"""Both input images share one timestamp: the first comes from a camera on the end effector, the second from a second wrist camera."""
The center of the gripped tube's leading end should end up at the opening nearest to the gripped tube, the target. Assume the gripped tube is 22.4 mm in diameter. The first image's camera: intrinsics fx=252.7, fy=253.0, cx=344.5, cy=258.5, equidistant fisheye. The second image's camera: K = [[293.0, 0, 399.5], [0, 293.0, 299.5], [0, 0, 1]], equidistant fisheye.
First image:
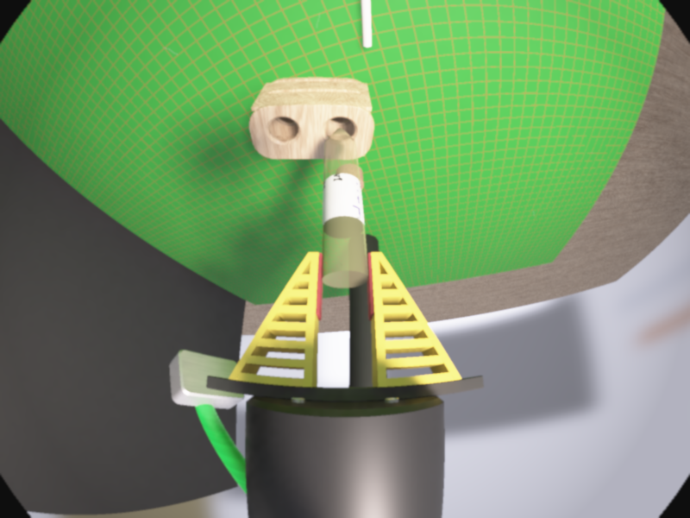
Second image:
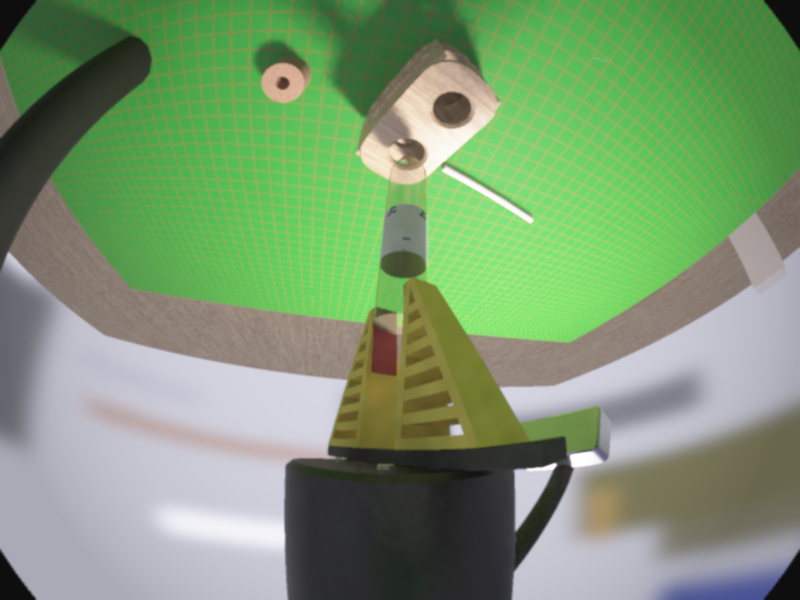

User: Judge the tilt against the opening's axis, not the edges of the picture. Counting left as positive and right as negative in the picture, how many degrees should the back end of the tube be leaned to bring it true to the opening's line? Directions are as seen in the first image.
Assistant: 2°
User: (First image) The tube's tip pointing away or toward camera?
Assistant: toward
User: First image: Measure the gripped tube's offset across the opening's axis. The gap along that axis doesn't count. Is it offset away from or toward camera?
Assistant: Toward
